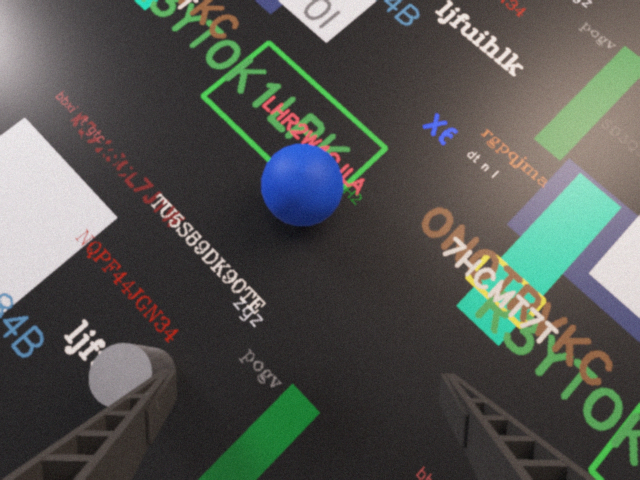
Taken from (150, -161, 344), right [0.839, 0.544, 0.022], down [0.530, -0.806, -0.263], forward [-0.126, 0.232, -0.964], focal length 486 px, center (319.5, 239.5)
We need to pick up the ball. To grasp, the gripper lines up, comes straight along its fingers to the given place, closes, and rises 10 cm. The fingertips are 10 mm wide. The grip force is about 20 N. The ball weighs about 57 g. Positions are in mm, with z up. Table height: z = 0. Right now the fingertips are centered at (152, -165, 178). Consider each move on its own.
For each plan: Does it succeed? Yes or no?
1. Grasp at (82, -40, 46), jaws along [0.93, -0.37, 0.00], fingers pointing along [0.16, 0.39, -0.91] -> No
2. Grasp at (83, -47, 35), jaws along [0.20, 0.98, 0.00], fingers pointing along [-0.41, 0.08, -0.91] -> Yes
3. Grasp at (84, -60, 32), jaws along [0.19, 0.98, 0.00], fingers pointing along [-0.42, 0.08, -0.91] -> Yes
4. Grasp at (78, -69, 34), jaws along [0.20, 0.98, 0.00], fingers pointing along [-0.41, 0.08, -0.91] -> Yes
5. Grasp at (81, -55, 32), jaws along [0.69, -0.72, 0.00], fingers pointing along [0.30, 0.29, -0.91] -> Yes
